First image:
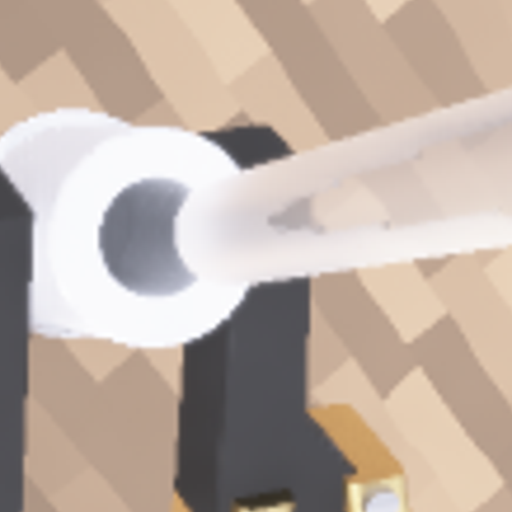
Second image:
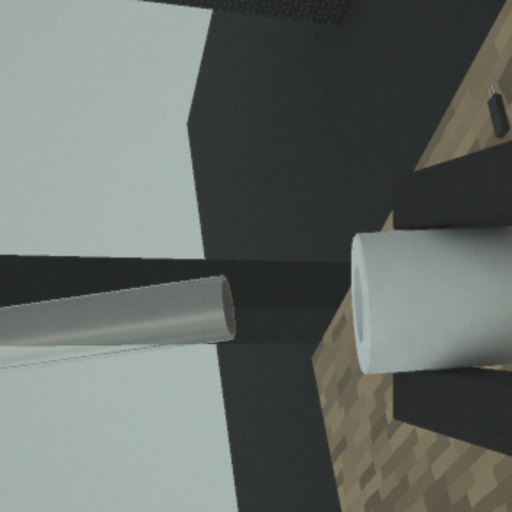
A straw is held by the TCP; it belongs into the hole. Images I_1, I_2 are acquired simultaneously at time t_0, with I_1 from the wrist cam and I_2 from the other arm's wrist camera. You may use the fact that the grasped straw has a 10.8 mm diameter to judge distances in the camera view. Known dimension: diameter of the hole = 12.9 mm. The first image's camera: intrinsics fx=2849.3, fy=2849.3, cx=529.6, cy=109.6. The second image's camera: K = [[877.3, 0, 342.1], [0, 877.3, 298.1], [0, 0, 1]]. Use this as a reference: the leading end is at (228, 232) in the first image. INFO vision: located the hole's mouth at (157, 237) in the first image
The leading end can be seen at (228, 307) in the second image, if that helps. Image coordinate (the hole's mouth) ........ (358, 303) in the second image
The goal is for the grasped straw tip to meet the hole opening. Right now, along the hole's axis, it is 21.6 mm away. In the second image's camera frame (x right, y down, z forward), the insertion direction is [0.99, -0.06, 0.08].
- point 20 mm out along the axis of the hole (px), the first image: (218, 247)
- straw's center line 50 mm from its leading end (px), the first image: (369, 200)
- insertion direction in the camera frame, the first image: [-0.42, -0.01, 0.91]
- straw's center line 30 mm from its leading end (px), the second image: (51, 333)
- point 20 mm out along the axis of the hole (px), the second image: (237, 311)
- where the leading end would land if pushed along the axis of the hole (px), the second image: (357, 299)
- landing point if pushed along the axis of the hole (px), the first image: (162, 222)

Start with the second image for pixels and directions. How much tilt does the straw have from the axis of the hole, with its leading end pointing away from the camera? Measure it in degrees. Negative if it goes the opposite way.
-7

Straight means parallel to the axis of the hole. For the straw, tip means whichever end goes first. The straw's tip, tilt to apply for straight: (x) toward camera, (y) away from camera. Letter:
y

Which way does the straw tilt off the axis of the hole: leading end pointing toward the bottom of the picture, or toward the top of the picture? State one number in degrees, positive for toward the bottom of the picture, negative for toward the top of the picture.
-5

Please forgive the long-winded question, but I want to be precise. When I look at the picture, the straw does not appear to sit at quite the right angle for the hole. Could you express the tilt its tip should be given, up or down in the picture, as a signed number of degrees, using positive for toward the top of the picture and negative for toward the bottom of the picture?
-5°

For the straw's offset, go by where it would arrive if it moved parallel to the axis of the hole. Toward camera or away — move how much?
1.5 mm toward the camera.

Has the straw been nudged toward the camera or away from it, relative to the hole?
Away from it

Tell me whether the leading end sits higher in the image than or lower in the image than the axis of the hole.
higher

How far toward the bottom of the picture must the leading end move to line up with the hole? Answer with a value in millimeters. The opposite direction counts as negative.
0.7
